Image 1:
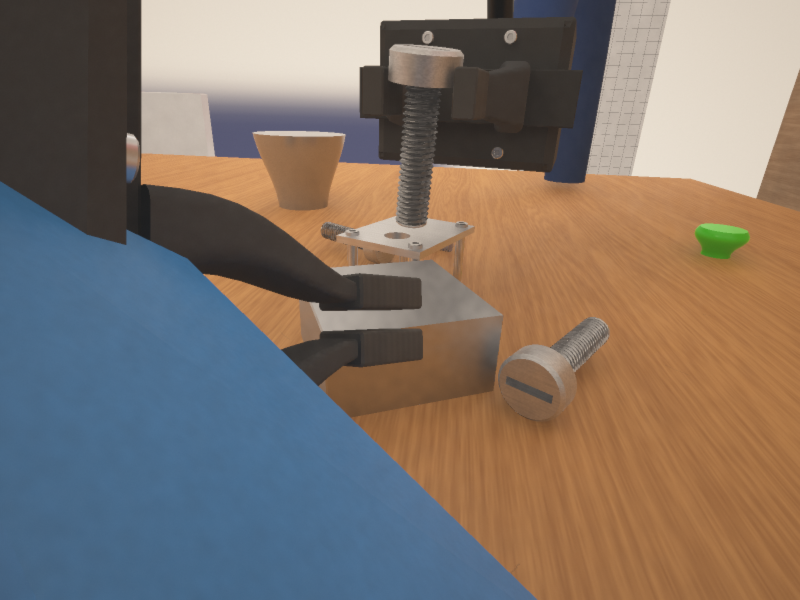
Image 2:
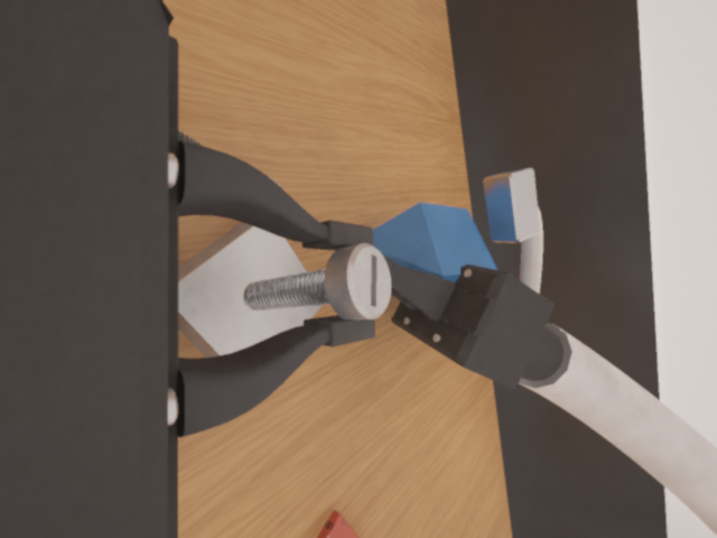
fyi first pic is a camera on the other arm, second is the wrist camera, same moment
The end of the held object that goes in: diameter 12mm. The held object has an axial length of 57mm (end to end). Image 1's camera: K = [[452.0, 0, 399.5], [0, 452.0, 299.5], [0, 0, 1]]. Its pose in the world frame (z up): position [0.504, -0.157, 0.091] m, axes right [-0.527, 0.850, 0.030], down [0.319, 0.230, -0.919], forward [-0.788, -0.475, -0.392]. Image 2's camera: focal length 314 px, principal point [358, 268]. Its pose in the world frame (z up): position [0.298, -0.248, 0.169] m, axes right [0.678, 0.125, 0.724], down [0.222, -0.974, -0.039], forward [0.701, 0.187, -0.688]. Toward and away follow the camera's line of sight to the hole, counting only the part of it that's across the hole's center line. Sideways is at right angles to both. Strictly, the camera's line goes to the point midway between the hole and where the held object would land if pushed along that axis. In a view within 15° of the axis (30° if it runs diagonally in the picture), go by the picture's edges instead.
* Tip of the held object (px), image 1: [411, 222]
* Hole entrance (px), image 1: [397, 235]
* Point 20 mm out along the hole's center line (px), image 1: [398, 194]
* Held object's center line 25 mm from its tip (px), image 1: [417, 153]
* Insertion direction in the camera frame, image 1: [-0.03, 0.92, 0.39]
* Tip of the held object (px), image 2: [255, 296]
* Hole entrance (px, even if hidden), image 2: [102, 366]
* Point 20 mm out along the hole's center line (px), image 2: [113, 378]
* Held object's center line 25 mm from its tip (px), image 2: [299, 290]
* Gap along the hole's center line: 19 mm
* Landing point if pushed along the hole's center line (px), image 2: [234, 295]
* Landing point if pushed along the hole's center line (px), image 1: [409, 269]
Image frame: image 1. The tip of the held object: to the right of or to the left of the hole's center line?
Right
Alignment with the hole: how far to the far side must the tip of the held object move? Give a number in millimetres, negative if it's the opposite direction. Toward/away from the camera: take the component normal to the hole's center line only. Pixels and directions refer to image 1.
50
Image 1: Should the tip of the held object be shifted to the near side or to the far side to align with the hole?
Far side
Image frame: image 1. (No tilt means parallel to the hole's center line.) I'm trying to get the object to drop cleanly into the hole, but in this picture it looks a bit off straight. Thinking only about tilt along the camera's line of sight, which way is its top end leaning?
Toward the camera
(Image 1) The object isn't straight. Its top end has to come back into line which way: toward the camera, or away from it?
away
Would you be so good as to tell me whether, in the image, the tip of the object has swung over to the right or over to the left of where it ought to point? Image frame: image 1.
It has swung 3° over to the left.
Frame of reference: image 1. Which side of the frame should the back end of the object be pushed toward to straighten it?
Left
